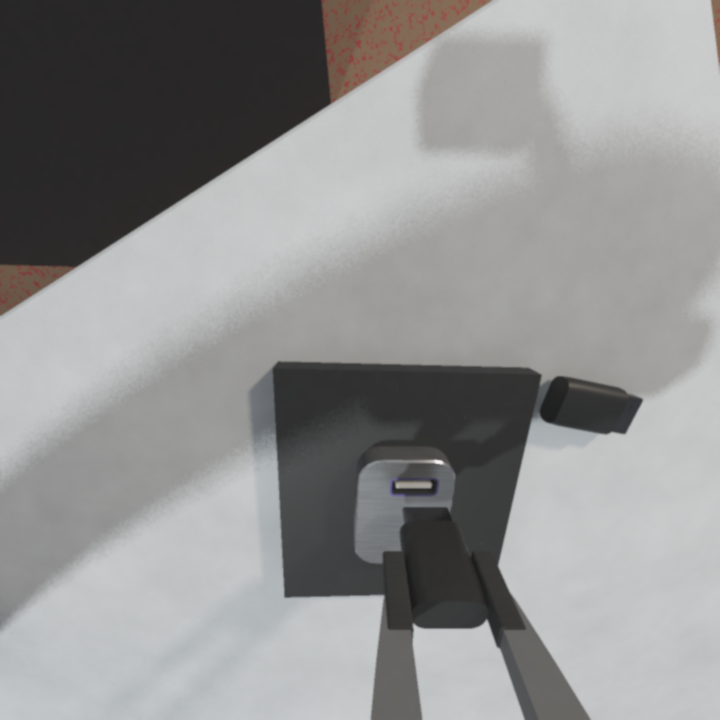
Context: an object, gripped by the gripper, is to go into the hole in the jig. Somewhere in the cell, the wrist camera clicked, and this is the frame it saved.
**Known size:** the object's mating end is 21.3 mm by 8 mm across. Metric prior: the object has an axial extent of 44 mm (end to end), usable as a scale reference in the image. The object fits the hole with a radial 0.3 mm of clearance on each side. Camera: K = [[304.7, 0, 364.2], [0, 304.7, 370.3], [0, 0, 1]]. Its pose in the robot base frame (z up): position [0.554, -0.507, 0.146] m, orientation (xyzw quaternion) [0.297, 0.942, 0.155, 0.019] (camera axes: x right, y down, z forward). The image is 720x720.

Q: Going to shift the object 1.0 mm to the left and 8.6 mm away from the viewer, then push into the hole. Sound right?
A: No. That move goes the wrong way. Tilt the object's back end 3.4° to the right, pivoting on its tip. Turn it 2.4° clockwise, as seen from its back end. Move the object 1.0 mm to the left and 8.6 mm toward the viewer. Then guide it straight in.
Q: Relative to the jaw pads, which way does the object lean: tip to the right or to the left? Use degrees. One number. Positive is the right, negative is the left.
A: 0.0
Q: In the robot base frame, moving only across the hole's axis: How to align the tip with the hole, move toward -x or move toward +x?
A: -x
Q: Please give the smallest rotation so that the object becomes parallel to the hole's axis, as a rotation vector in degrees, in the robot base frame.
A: [-1, -3, 0]
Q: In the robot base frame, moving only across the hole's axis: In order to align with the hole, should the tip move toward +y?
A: no
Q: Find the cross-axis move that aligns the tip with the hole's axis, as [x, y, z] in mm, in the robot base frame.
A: [-1.5, -8.5, 0.0]
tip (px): [424, 513]
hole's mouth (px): [414, 487]
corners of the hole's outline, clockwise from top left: [392, 479], [437, 479], [435, 494], [391, 494]
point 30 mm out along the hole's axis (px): [430, 538]
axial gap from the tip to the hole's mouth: 8.5 mm
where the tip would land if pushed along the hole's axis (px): [420, 500]
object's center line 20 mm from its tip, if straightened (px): [436, 550]
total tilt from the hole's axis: 3.4°
